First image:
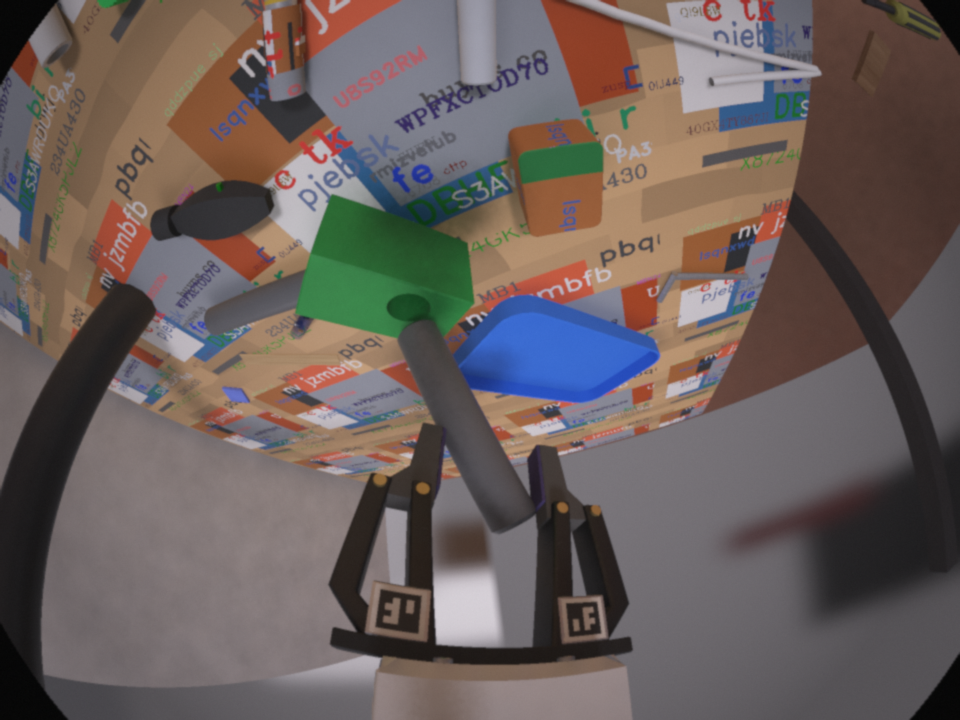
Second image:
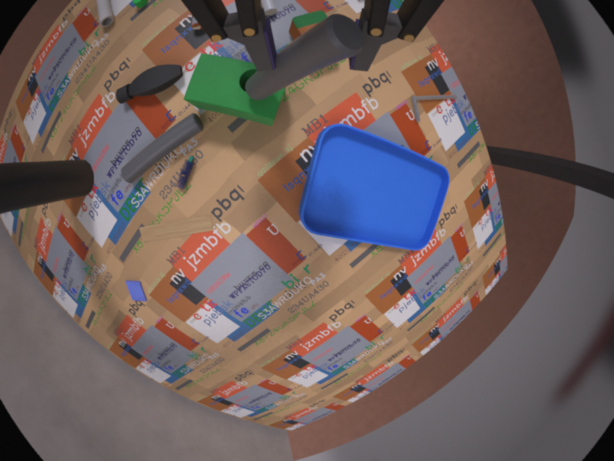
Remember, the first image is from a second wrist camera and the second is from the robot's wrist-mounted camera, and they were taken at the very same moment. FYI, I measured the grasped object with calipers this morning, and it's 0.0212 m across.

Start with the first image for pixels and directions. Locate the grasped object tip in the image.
(415, 331)

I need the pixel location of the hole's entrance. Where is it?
(408, 308)

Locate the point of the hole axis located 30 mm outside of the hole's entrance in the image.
(407, 362)

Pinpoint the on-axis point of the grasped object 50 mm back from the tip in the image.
(459, 420)

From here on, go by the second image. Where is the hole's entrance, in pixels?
(252, 80)

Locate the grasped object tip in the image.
(257, 88)

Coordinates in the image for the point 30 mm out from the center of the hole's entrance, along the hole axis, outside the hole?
(250, 68)

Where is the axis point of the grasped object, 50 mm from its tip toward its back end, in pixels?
(288, 66)

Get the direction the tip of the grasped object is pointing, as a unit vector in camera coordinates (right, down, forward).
[-0.57, -0.27, 0.78]

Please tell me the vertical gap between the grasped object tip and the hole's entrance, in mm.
7.0 mm

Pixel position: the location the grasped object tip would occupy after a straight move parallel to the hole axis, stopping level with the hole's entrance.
(257, 90)

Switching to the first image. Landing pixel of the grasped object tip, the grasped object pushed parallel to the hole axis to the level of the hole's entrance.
(415, 319)

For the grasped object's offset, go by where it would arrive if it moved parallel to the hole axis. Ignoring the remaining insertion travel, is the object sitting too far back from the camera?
Yes.

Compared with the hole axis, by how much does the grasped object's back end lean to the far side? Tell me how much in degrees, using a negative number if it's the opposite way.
+1

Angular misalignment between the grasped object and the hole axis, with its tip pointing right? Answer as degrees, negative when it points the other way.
-22

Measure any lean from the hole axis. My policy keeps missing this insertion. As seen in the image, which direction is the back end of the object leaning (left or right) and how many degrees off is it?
Right, 22 degrees

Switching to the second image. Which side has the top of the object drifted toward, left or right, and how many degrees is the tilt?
Right, 22°
